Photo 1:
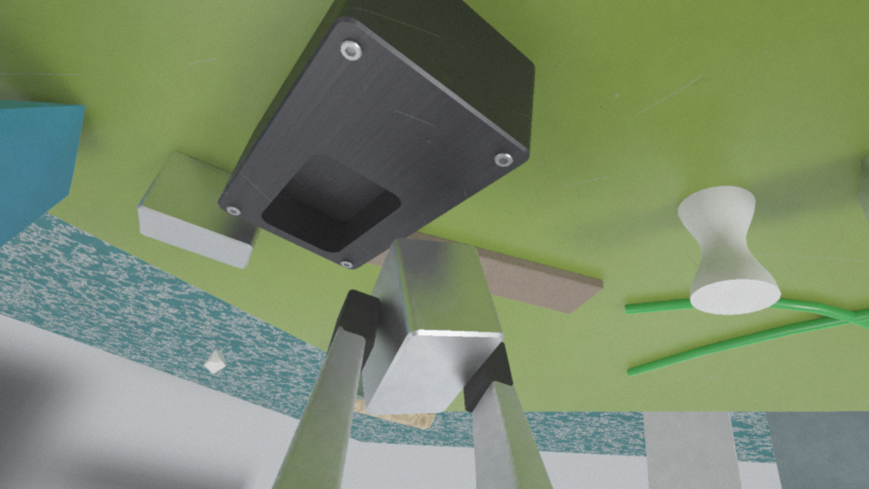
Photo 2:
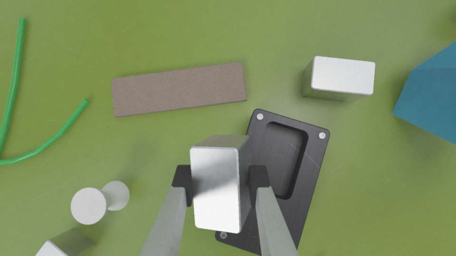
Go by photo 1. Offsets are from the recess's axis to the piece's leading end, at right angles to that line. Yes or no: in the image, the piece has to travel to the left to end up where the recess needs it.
Yes
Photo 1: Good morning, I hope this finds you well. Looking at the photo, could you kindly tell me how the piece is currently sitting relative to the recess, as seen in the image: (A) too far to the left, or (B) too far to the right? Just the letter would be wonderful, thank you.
B
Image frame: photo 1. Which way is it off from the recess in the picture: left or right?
Right
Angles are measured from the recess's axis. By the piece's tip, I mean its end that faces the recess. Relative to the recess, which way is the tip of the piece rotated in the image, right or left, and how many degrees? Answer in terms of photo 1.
Left, 16 degrees
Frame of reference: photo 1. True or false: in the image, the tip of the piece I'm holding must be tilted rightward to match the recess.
True
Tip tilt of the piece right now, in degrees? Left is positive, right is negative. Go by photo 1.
+16°
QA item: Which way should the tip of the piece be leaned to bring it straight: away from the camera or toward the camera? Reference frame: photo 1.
The tip should be leaned 14° toward the camera.
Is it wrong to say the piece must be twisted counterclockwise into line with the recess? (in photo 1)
Yes
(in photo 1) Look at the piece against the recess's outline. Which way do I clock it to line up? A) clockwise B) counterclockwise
A
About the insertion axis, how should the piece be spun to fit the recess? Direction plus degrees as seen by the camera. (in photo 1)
CW 17°
